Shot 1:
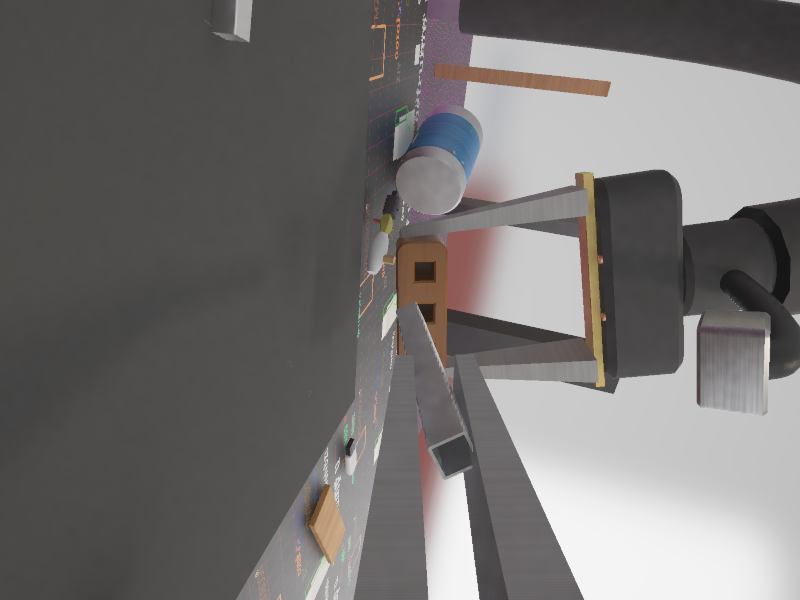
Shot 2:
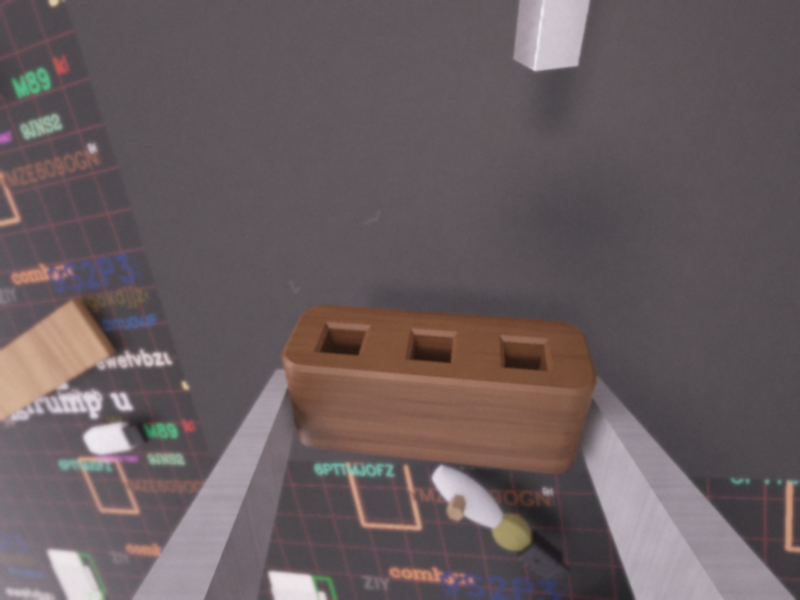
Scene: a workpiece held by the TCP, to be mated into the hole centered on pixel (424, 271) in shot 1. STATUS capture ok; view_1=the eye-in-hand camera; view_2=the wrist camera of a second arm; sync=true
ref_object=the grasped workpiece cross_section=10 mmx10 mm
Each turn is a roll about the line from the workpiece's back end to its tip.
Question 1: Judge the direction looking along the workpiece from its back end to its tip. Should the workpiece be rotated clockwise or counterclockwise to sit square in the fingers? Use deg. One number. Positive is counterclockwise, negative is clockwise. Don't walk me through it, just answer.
-24.4
